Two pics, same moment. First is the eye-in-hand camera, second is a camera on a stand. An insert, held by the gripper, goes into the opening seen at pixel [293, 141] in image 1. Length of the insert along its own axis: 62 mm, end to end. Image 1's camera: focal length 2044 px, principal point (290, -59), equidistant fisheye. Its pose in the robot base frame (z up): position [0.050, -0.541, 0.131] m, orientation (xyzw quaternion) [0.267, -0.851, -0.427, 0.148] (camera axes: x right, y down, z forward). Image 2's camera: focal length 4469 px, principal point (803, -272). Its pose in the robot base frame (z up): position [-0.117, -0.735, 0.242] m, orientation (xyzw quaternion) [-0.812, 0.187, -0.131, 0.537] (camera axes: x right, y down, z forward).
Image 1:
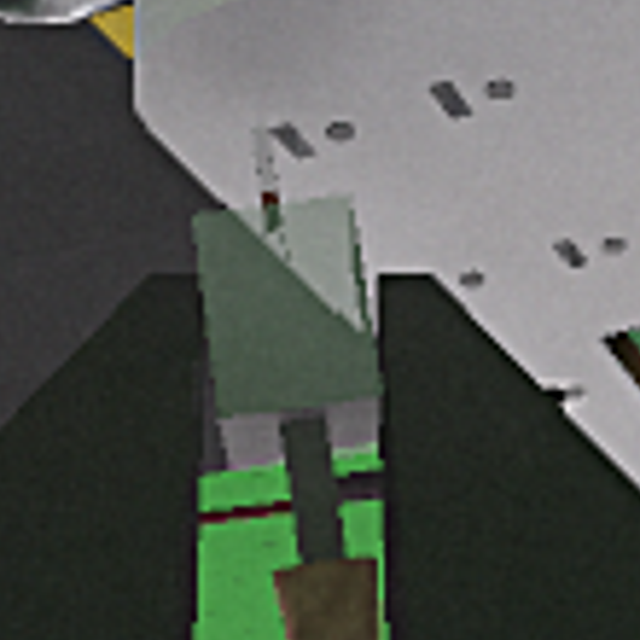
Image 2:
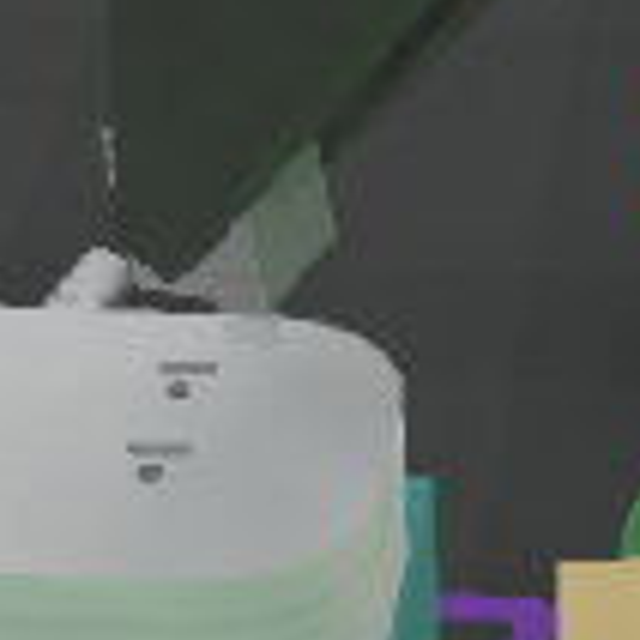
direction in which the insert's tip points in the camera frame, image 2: [0.13, 0.89, 0.43]
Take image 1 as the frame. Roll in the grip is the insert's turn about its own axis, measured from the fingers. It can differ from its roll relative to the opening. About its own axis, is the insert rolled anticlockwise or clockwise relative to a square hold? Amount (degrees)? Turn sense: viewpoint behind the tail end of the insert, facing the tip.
Can't tell exactly from this view: probably between 24° clockwise and 6° anticlockwise. A closer look or another angle would help.
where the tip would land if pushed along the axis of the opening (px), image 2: (255, 371)
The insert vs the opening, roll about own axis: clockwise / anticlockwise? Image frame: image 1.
clockwise
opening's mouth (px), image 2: (187, 368)
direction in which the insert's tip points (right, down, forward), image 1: [-0.14, -0.86, 0.50]
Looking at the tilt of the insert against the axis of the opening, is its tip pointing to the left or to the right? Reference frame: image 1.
left
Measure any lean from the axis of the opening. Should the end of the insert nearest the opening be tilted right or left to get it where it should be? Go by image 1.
right
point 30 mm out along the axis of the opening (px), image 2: (170, 28)
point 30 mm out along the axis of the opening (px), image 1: (304, 544)
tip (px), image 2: (254, 341)
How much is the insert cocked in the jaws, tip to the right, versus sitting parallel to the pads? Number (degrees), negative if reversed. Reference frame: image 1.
-8
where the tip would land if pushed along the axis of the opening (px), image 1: (260, 105)
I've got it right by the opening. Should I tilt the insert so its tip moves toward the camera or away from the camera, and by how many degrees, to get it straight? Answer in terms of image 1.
Tip away from the camera, 6°
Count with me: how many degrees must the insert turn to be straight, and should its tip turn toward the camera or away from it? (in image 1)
6 degrees, away from the camera.
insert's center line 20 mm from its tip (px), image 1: (301, 418)
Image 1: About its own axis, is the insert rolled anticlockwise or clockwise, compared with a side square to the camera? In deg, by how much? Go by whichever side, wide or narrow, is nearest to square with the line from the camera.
Unclear from this view: probably between 15° clockwise and 28° anticlockwise. A closer look or another angle would help.
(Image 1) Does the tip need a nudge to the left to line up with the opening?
no
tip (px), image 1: (260, 138)
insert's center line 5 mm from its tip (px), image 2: (242, 288)
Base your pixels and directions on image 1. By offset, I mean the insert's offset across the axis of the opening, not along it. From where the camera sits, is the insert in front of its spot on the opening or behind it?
in front
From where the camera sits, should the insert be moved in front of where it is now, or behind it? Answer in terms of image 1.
behind
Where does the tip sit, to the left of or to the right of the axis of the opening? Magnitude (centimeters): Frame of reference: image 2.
right, 0.53 cm
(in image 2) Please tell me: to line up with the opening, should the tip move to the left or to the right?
left
